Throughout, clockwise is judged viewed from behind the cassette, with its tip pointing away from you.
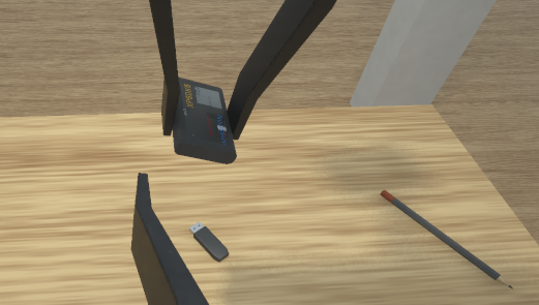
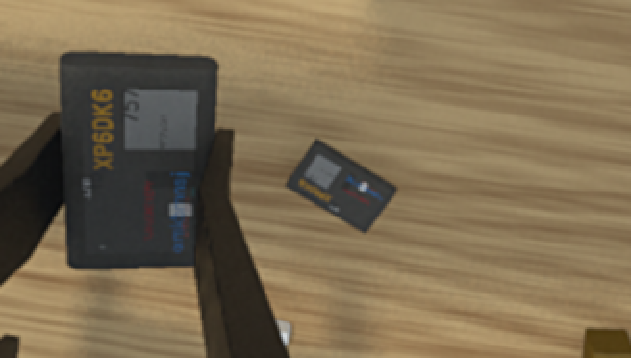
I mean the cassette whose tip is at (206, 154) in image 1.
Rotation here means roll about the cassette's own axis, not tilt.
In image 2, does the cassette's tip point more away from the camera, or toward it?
Away
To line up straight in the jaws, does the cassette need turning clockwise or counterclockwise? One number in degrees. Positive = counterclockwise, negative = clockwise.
-12
